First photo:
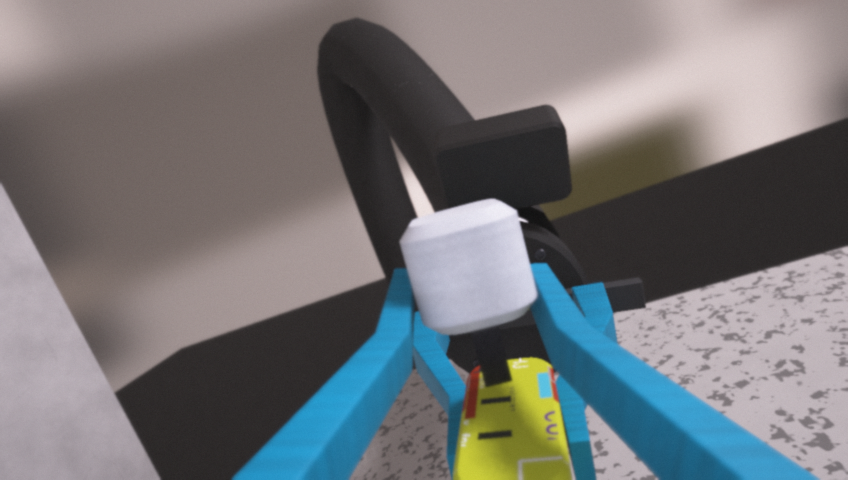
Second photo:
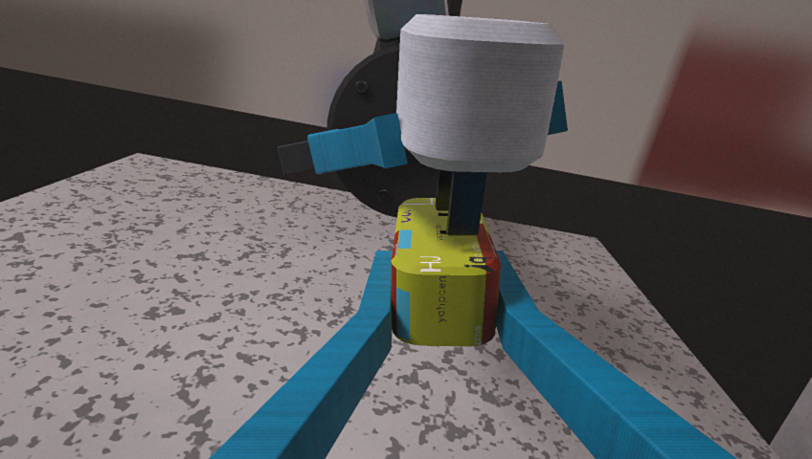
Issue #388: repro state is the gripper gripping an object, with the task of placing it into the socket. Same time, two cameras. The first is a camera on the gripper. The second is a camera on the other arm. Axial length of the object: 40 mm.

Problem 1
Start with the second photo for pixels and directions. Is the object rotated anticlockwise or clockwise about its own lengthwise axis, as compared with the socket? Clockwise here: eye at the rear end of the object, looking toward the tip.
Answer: anticlockwise
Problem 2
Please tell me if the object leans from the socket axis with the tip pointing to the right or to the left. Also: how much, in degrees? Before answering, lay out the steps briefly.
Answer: Tip at (455,221)
30 mm back along its center line: (471,75)
If it were straight, that would be at (461,74)
The difference has a component of 10.8 px to the right
At about 5.32 px/mm, that's 10.8 / 5.32 = 2.0 mm
Its rear end leans asin(2.0 / 30) = 4° that way, so its tip points to the left
So: left, 4°
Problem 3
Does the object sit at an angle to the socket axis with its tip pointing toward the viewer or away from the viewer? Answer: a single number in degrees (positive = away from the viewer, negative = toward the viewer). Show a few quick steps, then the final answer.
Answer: If it were straight, the object would be seen about 71° from end-on
It's seen about 66° from end-on
Its rear end leans 71 - 66 = 5° toward the viewer, so its tip points away from the viewer
So: 5
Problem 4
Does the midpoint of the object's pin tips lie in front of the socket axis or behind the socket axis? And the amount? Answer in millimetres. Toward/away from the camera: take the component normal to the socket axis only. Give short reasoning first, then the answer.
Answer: The second photo: tip at (455,221), socket at (453,222)
The first photo: tip at (495,372), socket at (495,416)
Let g be the gap along the axis, d the offset away from the second photo's camera, and s the offset to the right in the second photo
s ≈ 0.3 mm
In the second photo it looks 0.3 mm out along the axis: 0.94 g + 0.33 d = 0.3
In the first photo it looks 9.6 mm out along the axis: 0.84 g - 0.53 d + 0.12 s = 9.6
Solving: g = 4.3 mm, d = -11.3 mm
So: in front, 11.3 mm
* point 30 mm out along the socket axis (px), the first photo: (468,288)
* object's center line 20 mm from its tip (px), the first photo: (474,293)
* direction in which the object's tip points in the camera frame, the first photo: [0.26, 0.96, 0.11]
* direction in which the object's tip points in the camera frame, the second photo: [-0.06, 0.90, 0.43]
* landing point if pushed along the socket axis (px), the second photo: (454,240)
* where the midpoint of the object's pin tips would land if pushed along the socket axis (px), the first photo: (499,388)
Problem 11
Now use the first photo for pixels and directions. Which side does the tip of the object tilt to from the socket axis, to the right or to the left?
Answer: right
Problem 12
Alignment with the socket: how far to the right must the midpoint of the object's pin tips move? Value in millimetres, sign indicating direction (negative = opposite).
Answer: -2.1
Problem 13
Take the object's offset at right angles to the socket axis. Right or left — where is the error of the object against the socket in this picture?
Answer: Right
